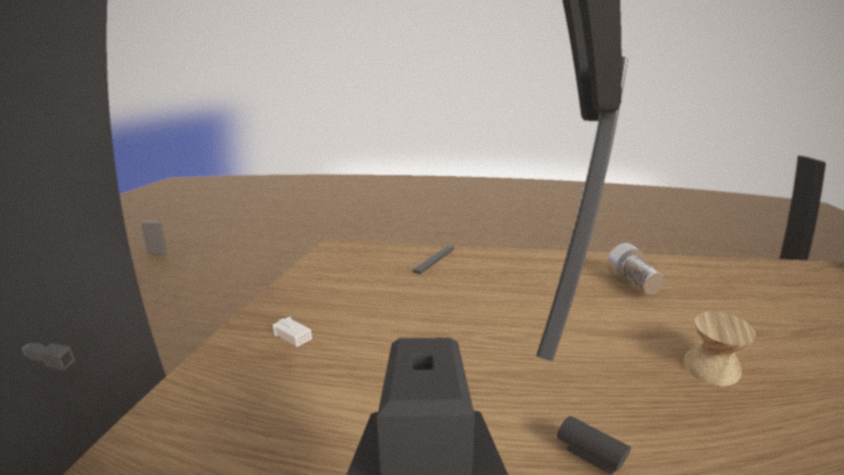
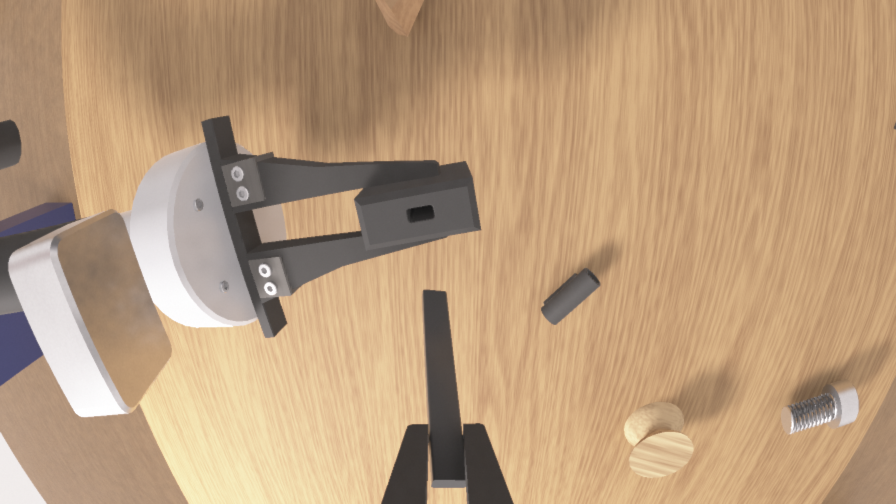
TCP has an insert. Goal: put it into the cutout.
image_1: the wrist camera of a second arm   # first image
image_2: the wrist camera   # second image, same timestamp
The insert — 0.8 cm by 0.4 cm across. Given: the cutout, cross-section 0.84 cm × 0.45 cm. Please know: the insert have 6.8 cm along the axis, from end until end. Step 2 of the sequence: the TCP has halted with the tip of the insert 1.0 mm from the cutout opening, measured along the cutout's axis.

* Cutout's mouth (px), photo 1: [422, 361]
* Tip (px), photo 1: [545, 354]
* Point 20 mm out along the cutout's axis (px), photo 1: [421, 273]
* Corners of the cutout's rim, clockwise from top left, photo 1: [412, 354], [432, 354], [433, 369], [411, 369]
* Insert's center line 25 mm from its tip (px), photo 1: [578, 246]
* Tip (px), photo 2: [434, 294]
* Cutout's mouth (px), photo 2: [420, 213]
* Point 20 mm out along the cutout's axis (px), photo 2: [417, 231]
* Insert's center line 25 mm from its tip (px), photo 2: [438, 349]
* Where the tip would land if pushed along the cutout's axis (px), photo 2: [434, 293]
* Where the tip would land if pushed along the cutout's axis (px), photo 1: [544, 358]
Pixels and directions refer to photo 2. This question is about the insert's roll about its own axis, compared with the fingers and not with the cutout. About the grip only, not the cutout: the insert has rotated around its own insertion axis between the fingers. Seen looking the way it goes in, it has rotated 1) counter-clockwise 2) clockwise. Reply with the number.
2
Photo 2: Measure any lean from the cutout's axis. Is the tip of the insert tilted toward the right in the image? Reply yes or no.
no
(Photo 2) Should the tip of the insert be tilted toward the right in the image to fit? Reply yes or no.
yes
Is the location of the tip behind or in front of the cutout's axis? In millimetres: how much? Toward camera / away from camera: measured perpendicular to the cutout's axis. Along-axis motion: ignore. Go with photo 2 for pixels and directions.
26.6 mm behind
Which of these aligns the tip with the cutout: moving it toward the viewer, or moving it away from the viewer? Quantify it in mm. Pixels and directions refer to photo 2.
26.6 mm toward
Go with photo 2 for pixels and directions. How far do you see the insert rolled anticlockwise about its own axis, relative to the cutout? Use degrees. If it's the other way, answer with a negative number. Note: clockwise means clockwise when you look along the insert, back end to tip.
-19
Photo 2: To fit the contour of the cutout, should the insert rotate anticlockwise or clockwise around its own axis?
Anticlockwise
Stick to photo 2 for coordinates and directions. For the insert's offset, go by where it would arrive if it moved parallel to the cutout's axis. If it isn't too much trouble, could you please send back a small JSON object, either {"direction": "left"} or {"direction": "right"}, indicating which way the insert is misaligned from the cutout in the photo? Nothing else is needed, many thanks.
{"direction": "right"}
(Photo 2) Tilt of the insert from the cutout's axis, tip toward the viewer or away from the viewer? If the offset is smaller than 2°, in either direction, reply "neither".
Toward
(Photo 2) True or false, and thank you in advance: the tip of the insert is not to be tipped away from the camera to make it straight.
False
